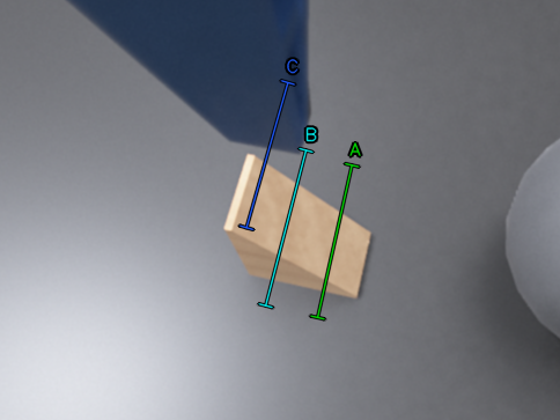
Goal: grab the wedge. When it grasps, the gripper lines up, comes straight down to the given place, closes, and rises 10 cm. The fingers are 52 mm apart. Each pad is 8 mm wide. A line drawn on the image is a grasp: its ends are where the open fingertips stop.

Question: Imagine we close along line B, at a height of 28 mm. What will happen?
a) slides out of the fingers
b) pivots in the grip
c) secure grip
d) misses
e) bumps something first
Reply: c
